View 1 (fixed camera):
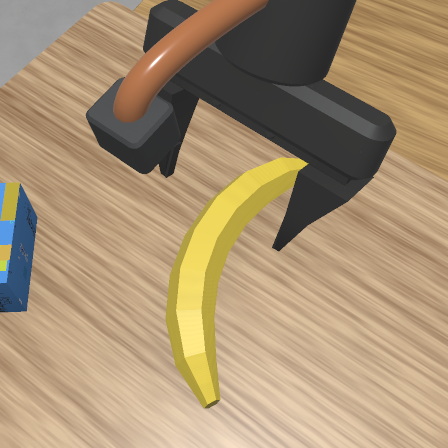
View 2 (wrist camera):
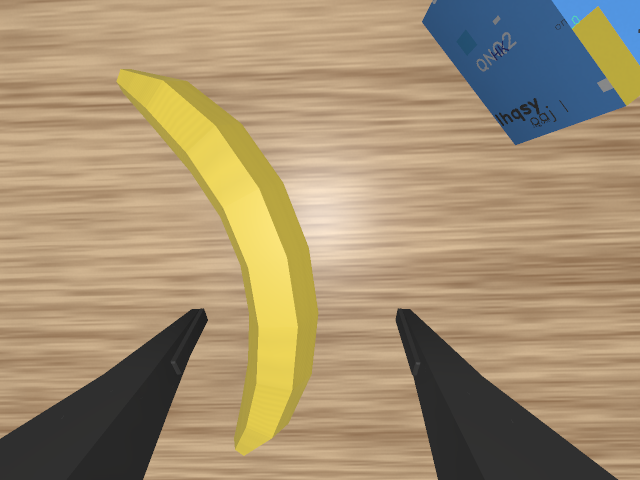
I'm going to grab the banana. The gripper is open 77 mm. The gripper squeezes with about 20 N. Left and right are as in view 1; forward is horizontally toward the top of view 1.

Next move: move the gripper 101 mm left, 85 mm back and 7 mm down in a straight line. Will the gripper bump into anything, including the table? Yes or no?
Yes
